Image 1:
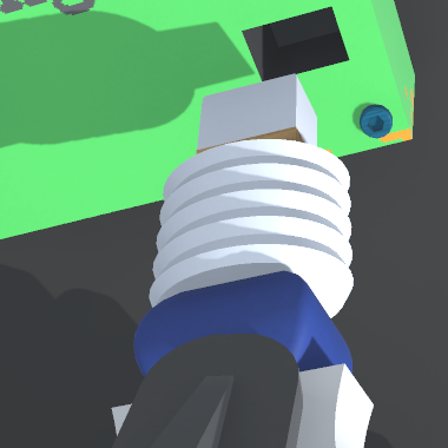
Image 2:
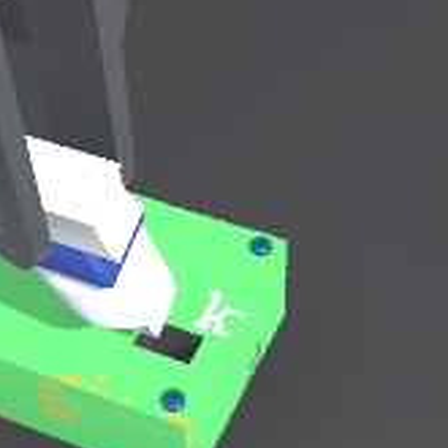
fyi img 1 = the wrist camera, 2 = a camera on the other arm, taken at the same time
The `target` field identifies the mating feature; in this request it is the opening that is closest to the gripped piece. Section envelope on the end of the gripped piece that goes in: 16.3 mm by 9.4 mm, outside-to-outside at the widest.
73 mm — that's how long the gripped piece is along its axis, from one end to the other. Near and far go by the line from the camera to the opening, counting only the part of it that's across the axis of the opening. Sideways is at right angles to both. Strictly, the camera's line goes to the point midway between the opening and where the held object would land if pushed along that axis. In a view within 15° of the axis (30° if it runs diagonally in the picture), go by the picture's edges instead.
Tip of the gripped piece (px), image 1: (261, 104)
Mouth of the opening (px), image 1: (296, 45)
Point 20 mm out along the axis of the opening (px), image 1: (279, 89)
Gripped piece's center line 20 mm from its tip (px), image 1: (256, 195)
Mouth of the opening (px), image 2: (168, 340)
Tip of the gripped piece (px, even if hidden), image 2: (136, 312)
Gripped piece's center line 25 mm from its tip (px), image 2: (108, 273)
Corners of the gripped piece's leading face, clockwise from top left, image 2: (116, 286), (171, 305), (157, 337), (102, 318)
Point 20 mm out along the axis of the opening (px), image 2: (162, 290)
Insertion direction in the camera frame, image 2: [0.08, 0.51, 0.86]
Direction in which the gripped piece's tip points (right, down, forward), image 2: [0.23, 0.21, 0.95]
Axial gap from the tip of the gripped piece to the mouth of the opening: 13.5 mm
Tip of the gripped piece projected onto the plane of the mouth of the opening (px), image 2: (142, 345)
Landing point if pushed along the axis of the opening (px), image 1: (273, 74)
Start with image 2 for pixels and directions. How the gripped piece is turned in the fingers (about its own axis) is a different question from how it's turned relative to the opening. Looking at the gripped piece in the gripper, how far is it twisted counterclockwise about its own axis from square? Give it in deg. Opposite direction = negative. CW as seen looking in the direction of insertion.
14
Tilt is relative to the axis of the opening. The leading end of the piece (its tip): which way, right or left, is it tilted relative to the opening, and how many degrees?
Right, 11°
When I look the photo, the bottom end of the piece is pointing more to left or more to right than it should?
right
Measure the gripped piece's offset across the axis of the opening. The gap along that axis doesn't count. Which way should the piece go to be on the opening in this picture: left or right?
right
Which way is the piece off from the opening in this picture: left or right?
left
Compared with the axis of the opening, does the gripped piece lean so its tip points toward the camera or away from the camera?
Away
